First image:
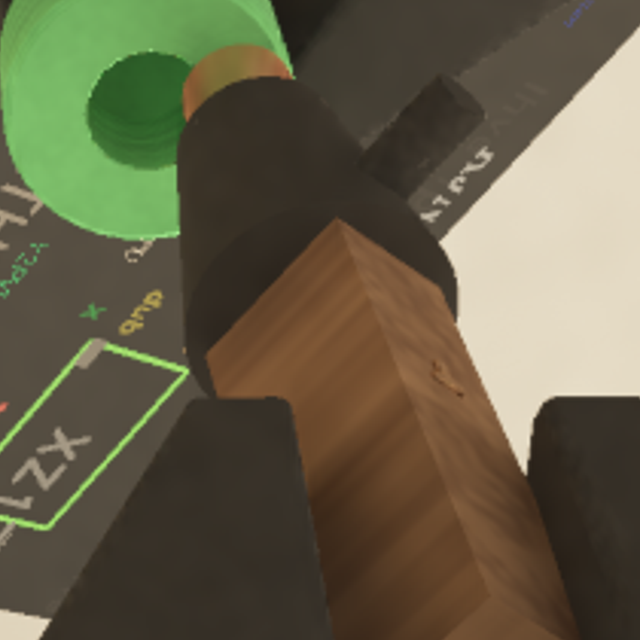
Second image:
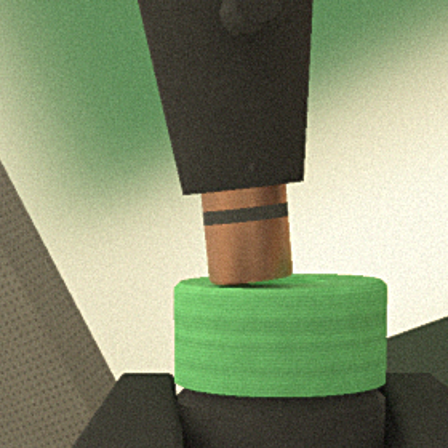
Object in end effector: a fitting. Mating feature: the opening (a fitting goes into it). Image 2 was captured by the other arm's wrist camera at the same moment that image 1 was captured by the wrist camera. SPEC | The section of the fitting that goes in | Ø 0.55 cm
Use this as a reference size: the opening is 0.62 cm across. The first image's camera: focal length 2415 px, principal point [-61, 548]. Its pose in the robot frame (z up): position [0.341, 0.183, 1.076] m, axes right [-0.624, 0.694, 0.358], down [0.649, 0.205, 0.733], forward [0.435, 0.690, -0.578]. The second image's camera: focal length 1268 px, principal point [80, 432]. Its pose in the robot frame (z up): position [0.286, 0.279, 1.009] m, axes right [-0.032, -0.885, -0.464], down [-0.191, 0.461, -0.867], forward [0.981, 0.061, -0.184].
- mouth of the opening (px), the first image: [149, 111]
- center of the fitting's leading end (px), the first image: [236, 92]
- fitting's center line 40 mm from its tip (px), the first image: [431, 615]
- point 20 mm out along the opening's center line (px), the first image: [189, 308]
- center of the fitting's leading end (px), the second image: [251, 279]
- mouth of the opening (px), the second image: [279, 280]
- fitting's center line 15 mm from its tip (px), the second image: [229, 42]
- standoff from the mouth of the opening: 0 mm
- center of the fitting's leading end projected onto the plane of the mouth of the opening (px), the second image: [251, 285]
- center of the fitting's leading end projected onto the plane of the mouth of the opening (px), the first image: [235, 89]
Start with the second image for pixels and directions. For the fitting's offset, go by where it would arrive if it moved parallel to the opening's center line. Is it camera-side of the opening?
Yes.
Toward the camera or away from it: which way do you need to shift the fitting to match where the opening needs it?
Away
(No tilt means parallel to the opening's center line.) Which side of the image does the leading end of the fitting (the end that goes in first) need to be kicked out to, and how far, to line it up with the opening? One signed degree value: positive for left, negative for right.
5°
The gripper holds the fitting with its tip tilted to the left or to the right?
The tip is tilted to the right.
